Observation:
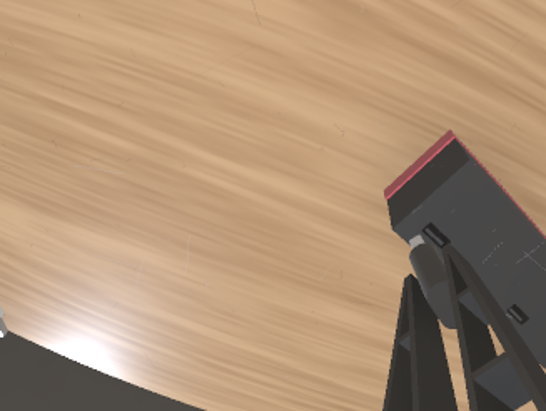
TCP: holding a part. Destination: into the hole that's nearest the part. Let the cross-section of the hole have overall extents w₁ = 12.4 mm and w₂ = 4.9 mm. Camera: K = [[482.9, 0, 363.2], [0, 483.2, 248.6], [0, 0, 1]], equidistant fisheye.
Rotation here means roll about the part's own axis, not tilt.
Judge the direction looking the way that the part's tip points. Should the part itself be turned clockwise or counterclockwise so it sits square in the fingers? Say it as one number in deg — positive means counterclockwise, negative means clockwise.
14
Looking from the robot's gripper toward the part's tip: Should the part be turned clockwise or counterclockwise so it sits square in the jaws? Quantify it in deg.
Counterclockwise, 14°
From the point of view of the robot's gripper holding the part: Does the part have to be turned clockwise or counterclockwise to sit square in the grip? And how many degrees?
Counterclockwise, 14°
